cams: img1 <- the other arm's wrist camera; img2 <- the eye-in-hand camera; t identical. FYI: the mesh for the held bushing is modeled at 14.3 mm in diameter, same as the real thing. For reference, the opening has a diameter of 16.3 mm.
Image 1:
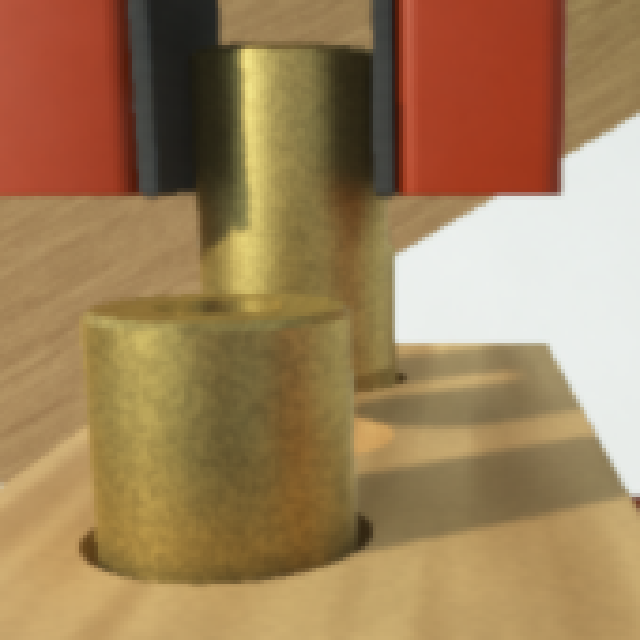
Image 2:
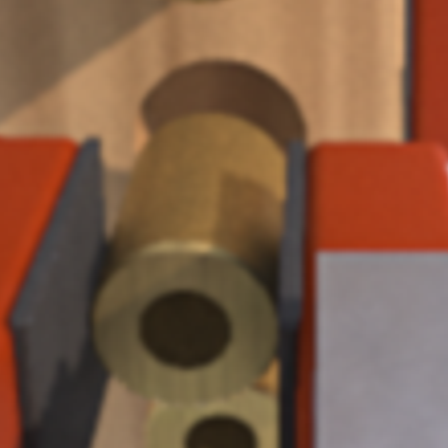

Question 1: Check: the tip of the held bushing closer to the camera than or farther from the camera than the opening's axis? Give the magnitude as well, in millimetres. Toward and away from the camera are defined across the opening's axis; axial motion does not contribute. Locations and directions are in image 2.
farther, 2.3 mm

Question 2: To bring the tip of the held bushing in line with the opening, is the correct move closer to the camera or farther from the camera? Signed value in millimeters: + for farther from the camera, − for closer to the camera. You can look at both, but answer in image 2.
-2.3

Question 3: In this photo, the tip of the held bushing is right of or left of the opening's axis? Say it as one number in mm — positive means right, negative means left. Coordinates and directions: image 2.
-0.2

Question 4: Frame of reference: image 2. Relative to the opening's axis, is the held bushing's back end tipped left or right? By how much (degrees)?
0.0 deg

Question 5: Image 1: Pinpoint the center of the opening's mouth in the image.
(289, 435)

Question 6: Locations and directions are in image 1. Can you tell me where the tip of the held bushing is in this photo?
(298, 364)

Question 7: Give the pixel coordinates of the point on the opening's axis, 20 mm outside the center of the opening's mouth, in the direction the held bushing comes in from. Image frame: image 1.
(279, 168)

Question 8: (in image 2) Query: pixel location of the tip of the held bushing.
(210, 186)

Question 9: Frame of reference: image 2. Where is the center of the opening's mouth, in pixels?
(220, 139)

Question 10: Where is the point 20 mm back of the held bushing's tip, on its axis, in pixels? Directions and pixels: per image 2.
(189, 307)

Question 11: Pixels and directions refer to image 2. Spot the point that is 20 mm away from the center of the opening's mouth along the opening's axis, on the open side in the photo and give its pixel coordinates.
(201, 246)

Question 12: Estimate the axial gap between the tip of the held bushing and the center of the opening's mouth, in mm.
5.2 mm

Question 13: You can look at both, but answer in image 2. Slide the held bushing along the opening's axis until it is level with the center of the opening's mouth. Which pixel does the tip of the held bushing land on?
(215, 160)

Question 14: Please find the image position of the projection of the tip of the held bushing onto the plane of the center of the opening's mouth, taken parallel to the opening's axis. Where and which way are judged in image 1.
(300, 429)
